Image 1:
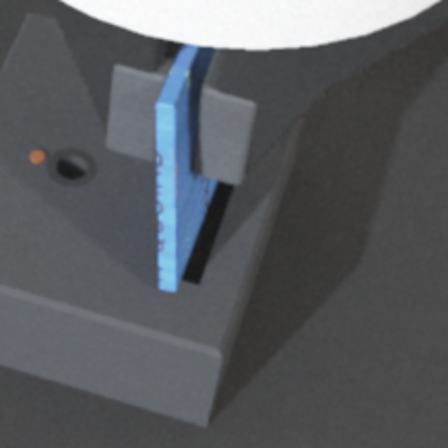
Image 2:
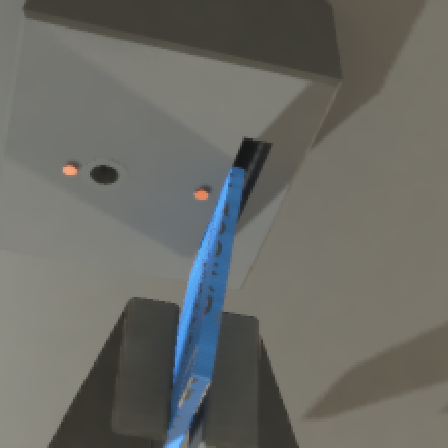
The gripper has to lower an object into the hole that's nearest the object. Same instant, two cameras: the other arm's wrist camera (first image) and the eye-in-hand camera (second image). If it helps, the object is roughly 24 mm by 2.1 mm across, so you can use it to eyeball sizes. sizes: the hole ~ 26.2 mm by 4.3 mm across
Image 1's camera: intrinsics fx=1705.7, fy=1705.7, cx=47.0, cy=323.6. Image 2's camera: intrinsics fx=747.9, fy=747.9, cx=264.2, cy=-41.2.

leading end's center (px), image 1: (192, 225)
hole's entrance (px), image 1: (210, 206)
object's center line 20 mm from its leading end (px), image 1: (192, 113)
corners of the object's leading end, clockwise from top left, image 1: (208, 162), (223, 165), (175, 292), (159, 289)
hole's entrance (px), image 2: (233, 199)
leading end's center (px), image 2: (217, 222)
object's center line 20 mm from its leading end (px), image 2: (193, 342)
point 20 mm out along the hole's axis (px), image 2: (230, 326)
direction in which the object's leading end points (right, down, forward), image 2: [0.09, -0.46, 0.88]
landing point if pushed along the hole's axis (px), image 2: (217, 216)
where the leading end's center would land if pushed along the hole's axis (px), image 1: (191, 230)

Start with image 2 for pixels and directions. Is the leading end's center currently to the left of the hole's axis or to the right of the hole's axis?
left

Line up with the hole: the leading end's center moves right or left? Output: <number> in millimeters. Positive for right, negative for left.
+2.3

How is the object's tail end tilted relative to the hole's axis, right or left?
left

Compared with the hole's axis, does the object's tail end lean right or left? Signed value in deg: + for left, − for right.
+7

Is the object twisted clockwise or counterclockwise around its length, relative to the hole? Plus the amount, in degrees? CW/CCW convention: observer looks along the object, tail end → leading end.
0°

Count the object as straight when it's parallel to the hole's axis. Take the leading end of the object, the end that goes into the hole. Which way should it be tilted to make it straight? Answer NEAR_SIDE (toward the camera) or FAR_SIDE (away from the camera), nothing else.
NEAR_SIDE

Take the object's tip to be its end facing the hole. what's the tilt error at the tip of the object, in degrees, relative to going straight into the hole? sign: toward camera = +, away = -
-5°

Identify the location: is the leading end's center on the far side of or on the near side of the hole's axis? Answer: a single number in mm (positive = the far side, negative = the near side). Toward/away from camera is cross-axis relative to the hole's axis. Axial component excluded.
+4.2

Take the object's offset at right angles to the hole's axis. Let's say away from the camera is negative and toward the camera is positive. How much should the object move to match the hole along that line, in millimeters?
+4.2 mm
